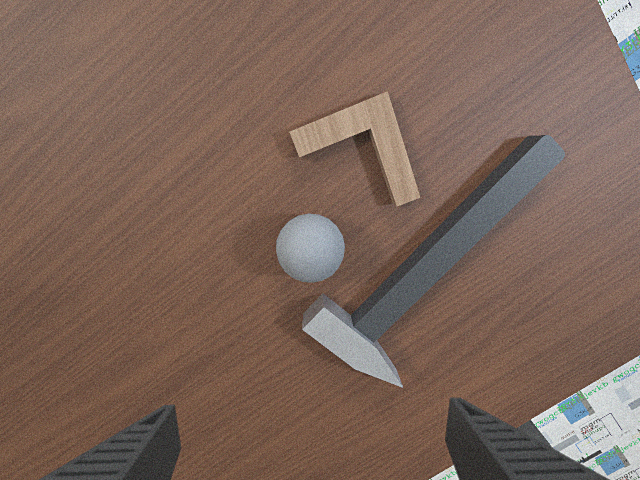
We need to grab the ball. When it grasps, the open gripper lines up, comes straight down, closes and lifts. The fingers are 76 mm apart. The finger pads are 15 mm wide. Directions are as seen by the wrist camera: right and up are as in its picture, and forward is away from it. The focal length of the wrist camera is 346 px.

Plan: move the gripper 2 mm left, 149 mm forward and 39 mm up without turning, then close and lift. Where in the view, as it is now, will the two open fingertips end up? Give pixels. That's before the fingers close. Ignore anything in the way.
(261, 258) and (368, 257)

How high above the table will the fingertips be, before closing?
48 mm

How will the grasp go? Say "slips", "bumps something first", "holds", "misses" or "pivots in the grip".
slips
